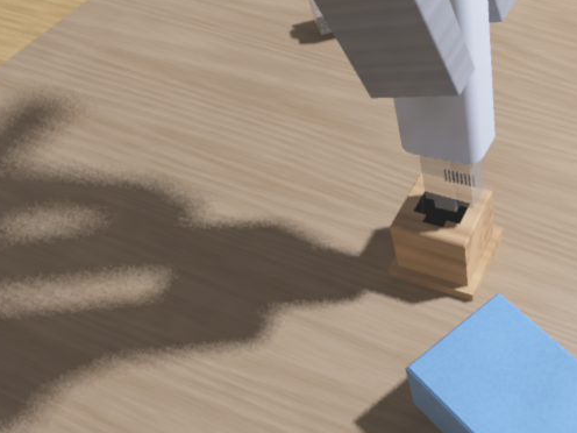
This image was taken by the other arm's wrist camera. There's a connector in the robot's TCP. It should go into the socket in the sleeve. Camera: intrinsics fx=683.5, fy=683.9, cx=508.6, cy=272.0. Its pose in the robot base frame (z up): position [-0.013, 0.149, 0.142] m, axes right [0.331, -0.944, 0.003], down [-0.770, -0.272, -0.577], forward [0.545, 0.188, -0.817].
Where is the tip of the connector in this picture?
(454, 194)
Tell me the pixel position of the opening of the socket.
(441, 207)
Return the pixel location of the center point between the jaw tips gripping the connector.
(445, 46)
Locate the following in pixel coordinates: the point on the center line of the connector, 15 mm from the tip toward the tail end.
(448, 142)
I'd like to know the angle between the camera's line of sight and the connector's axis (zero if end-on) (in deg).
48
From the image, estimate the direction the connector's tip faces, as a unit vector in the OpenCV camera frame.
[0.03, 0.66, 0.75]
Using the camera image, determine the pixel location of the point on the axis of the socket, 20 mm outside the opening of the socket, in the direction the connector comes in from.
(434, 145)
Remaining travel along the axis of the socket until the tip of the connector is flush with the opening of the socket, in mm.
4.7 mm
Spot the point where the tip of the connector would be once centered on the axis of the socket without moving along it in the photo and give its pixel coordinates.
(440, 193)
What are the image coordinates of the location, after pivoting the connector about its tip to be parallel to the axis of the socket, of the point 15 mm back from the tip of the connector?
(450, 147)
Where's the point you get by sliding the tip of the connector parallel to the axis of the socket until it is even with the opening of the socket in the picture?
(456, 208)
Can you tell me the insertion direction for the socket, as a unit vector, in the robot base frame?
[0.00, 0.00, -1.00]
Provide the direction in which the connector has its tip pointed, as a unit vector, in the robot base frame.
[-0.10, -0.07, -0.99]
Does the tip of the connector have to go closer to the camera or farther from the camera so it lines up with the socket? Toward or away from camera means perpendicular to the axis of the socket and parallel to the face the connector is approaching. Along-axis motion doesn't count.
Farther
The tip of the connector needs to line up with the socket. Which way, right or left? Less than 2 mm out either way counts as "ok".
Left
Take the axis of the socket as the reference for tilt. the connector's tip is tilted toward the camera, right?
yes
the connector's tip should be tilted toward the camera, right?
no
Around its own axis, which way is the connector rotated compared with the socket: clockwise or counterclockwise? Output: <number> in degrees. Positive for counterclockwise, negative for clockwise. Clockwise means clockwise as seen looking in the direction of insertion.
0
